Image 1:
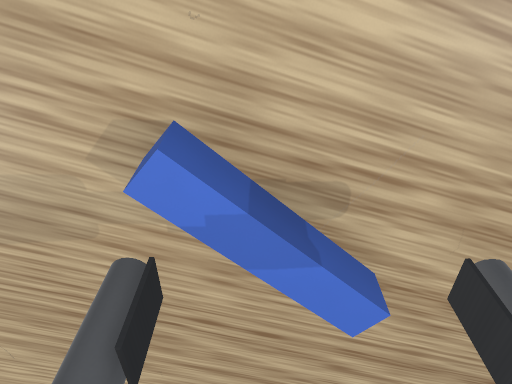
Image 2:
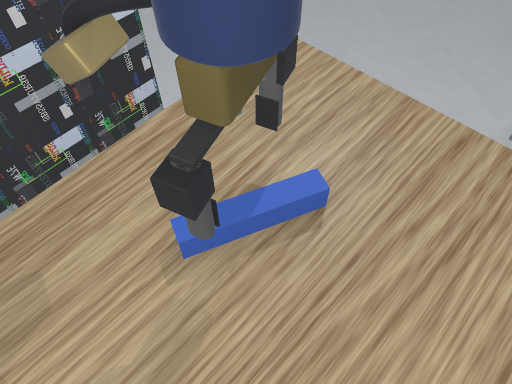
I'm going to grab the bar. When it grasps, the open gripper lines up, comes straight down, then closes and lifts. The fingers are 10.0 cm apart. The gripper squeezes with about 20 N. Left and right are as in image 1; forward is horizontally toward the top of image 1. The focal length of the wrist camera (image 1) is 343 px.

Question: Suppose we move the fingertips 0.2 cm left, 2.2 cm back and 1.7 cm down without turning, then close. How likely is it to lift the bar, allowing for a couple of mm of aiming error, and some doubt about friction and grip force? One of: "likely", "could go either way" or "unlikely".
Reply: unlikely
